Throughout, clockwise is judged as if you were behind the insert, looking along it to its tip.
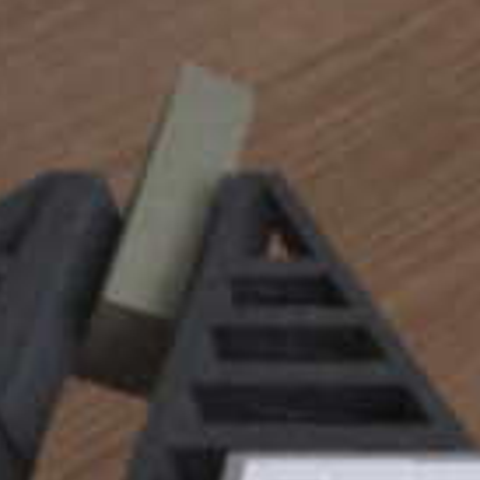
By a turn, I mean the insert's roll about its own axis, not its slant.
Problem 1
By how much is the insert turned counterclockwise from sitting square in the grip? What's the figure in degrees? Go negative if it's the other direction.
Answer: -30
